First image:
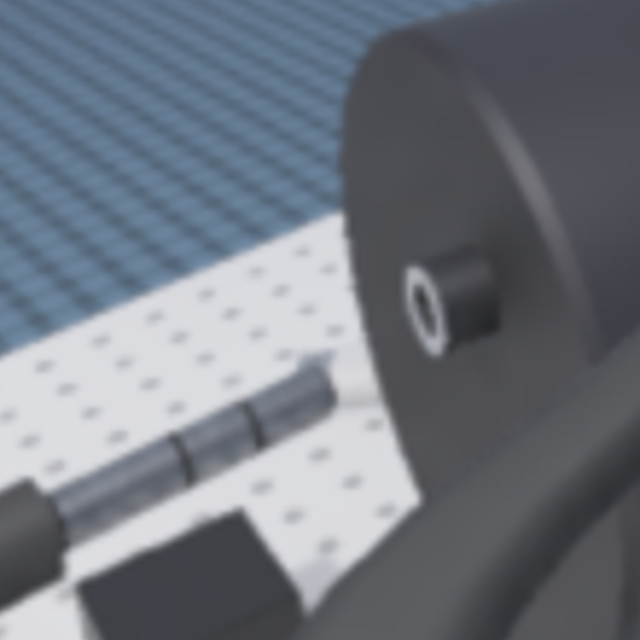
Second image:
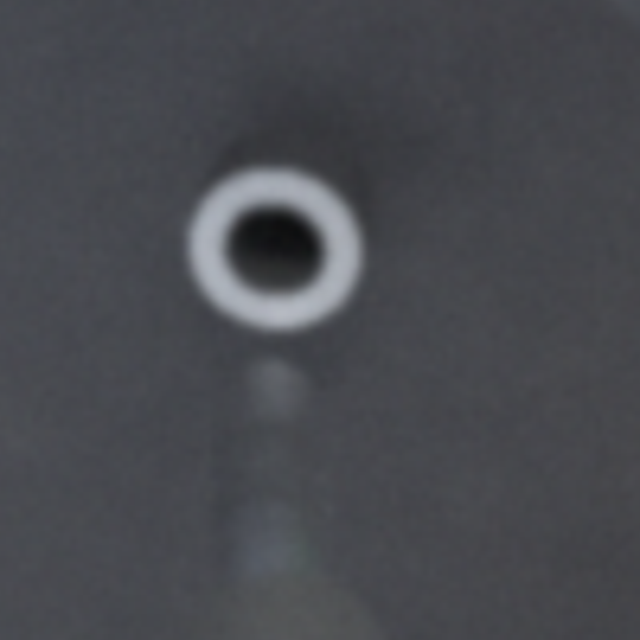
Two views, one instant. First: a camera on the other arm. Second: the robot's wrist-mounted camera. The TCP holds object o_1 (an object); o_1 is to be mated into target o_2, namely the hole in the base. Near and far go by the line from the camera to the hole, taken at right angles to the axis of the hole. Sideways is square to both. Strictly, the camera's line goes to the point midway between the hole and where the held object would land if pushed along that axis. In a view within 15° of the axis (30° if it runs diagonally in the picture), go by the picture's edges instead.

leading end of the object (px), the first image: (327, 388)
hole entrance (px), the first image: (425, 310)
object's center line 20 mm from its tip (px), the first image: (147, 477)
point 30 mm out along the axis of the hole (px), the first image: (152, 414)
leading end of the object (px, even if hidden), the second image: (263, 401)
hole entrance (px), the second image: (275, 249)
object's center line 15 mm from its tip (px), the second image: (271, 523)
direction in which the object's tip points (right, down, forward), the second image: [-0.03, -0.46, 0.89]
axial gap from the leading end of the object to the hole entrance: 12.3 mm
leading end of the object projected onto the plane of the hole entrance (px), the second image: (289, 314)
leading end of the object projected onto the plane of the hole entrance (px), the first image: (432, 346)
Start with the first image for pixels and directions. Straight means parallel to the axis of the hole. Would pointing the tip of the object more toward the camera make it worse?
No
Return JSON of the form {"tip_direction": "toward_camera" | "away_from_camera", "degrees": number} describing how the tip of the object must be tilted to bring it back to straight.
{"tip_direction": "toward_camera", "degrees": 8}
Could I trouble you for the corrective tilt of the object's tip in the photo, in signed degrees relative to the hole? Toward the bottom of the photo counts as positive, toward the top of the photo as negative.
+5°
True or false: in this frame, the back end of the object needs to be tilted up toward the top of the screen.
True
